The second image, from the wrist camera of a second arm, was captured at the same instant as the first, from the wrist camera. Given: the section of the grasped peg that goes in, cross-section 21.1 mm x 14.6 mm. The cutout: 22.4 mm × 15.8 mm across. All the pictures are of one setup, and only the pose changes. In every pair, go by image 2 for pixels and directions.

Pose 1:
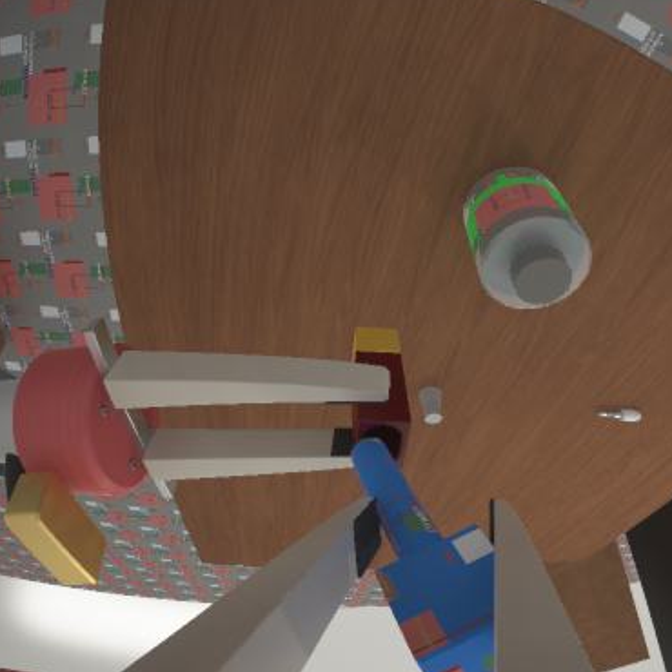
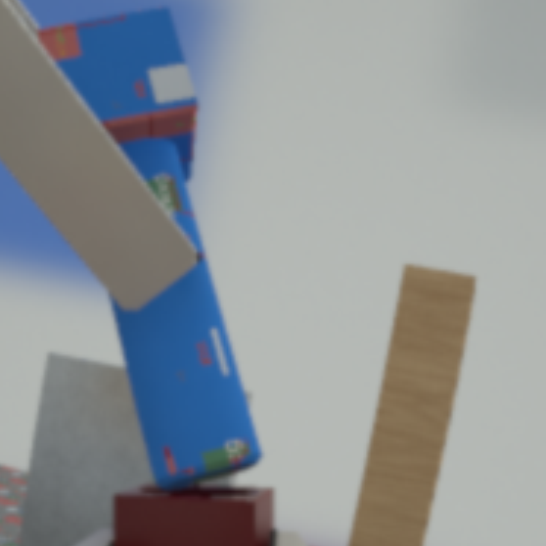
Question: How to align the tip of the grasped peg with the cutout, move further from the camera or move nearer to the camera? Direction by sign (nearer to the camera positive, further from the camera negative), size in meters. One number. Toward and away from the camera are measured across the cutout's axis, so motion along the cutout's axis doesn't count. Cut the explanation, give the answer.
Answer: -0.0051

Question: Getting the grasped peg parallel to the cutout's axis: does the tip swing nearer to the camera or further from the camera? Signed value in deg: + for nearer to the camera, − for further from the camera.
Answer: -15

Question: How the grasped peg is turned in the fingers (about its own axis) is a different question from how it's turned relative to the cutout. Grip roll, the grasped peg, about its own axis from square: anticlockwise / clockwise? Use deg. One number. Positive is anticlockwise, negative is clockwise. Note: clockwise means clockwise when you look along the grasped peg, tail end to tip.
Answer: +11

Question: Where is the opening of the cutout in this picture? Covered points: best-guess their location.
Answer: (197, 490)

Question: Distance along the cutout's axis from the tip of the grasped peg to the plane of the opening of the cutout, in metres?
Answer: 0.0034 m

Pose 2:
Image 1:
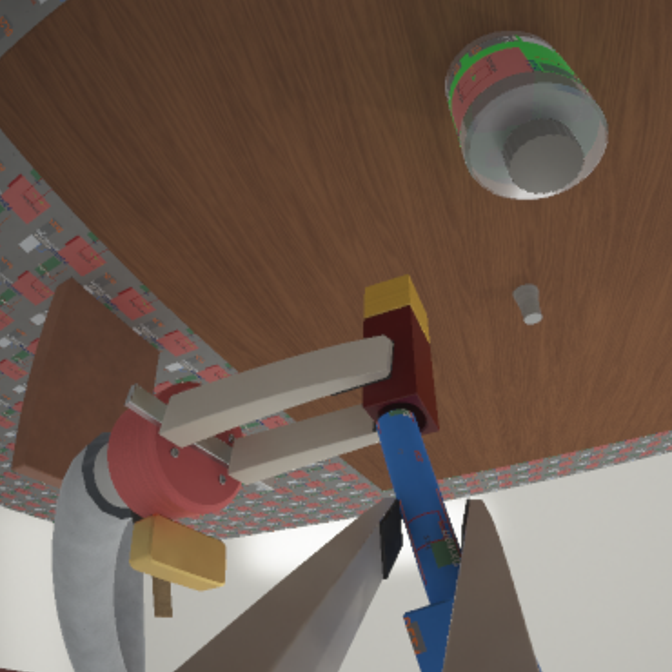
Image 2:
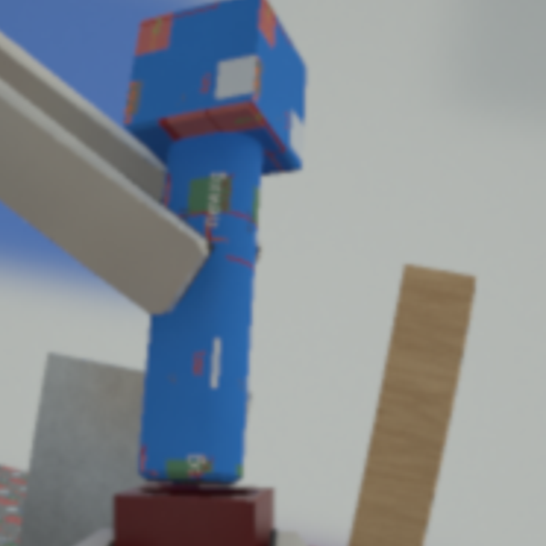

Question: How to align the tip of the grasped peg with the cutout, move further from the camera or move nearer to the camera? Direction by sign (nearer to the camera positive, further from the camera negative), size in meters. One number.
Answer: -0.0020

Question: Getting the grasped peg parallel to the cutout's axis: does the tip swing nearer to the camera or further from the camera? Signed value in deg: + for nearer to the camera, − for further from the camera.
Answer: -11

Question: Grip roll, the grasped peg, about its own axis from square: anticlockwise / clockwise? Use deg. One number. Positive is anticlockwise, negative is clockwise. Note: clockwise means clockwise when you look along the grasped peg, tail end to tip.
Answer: +1

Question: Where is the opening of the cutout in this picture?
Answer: (197, 490)

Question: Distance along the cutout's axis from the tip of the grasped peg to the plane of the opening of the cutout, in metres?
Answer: 0.0020 m

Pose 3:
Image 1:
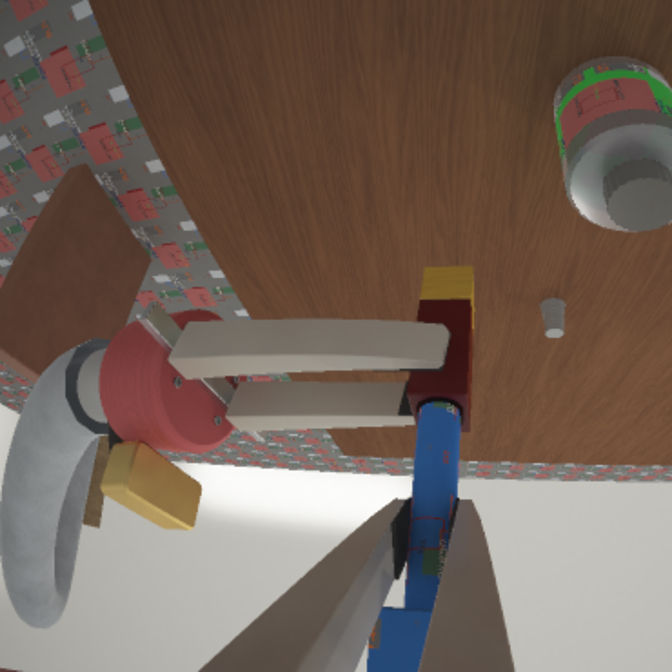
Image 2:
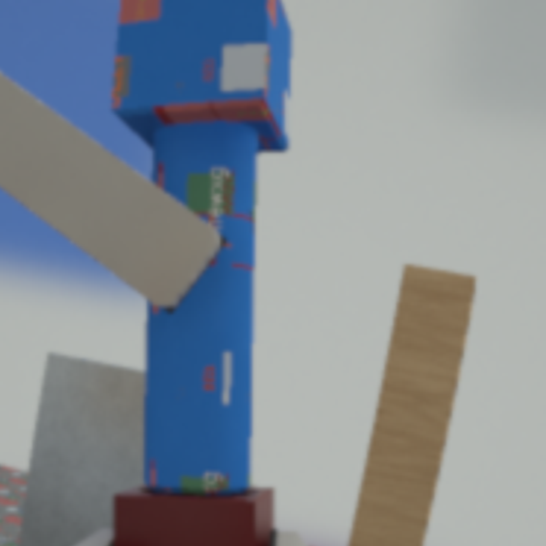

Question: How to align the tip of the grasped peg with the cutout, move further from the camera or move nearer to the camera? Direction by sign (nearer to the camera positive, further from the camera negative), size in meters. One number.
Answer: 0.0000

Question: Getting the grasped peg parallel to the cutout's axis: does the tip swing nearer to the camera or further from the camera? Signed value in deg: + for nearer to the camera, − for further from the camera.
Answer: 0

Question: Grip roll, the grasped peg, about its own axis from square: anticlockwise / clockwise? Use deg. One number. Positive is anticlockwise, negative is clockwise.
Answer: 0

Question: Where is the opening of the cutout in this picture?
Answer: (197, 490)

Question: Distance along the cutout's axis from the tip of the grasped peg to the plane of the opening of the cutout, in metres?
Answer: 0.0001 m
